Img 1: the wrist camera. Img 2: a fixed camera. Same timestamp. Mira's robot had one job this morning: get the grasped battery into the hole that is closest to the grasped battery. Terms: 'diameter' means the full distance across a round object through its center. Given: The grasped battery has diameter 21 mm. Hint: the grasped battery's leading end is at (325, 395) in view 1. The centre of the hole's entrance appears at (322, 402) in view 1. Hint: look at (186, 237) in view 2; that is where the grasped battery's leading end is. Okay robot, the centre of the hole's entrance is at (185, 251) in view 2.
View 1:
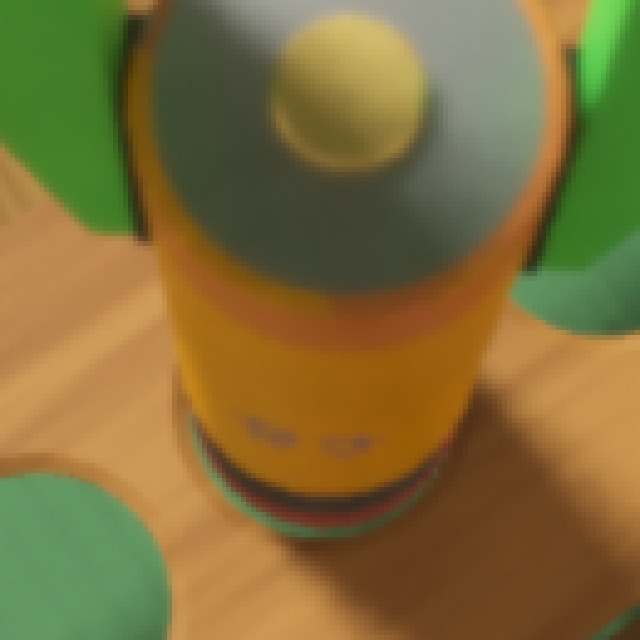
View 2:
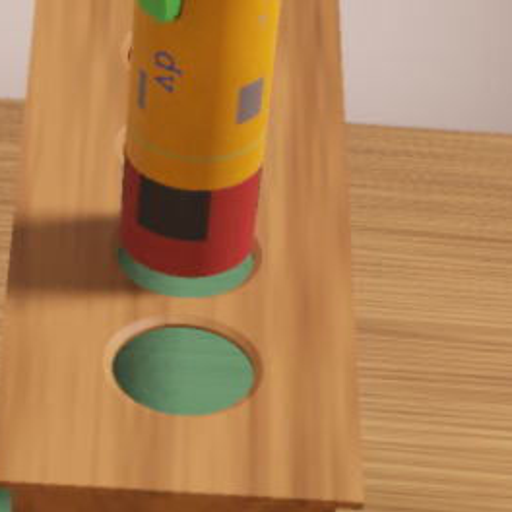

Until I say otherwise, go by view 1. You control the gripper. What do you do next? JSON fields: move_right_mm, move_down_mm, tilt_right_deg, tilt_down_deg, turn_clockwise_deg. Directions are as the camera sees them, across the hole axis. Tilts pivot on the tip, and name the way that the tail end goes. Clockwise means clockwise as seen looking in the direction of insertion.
{"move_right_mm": -0.1, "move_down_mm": 0.0, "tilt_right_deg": 0, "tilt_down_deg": 0, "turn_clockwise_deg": 0}

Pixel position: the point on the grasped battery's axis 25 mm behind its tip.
(330, 320)

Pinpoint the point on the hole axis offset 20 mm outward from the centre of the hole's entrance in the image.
(326, 346)

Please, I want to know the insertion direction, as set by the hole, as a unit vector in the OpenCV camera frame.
[0.00, 0.07, 1.00]

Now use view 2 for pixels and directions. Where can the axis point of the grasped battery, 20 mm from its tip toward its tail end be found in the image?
(195, 129)

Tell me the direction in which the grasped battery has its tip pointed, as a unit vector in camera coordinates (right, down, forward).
[-0.05, 0.67, 0.75]

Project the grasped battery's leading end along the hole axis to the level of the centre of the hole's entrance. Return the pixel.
(185, 252)

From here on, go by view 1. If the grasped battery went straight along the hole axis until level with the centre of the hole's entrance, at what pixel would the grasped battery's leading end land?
(324, 402)
